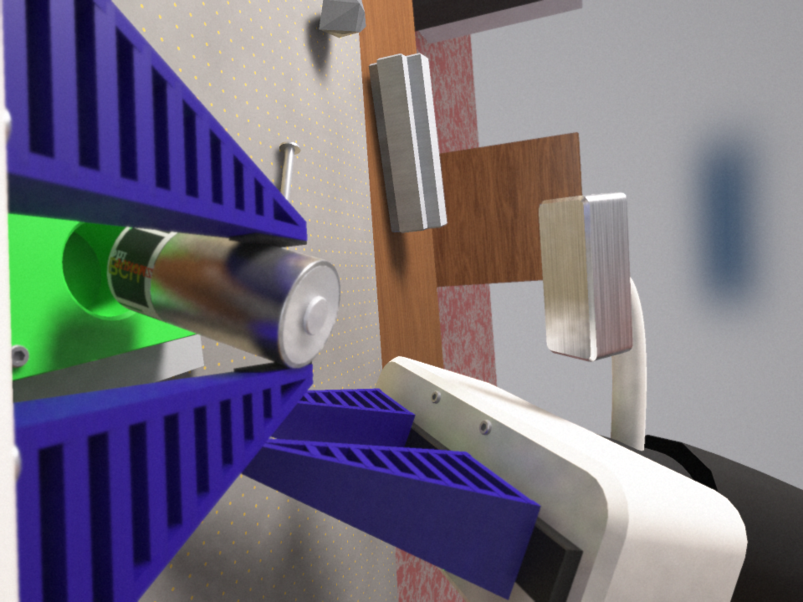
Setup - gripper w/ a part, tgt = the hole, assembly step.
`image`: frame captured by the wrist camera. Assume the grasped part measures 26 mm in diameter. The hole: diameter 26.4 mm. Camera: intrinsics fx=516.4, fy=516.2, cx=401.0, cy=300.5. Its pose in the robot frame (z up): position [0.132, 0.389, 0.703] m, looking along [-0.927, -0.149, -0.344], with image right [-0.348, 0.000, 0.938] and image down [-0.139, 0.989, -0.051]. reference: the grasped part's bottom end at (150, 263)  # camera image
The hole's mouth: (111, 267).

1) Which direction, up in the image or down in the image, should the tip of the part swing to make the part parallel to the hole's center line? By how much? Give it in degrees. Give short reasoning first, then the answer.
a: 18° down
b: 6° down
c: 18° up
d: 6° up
Tip at (150, 263)
50 mm back along its center line: (313, 315)
If it were straight, that would be at (318, 247)
The difference has a component of 67.0 px down in the image
At about 4.35 px/mm, that's 67.0 / 4.35 = 15.4 mm
Its tail end leans asin(15.4 / 50) = 18° that way, so its tip points up in the image
Answer: a
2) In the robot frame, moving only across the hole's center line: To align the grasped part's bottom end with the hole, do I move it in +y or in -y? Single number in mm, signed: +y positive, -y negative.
0.0
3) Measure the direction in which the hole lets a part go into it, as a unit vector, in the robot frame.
[0.00, 0.00, -1.00]
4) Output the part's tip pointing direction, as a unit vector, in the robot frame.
[0.05, -0.31, -0.95]
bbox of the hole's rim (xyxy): [65, 219, 150, 316]
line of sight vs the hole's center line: 41°
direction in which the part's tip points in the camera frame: [-0.91, -0.26, 0.32]
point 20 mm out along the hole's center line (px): (169, 261)
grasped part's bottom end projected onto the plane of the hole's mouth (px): (111, 267)
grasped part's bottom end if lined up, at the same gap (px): (150, 263)
